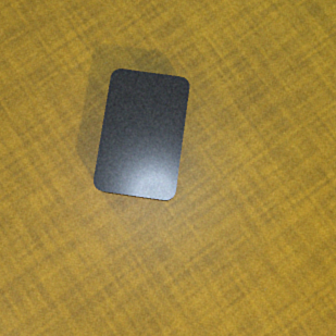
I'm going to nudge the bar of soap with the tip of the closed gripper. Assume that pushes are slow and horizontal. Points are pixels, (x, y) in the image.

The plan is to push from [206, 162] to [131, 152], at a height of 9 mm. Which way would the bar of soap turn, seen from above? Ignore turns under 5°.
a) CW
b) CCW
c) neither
a
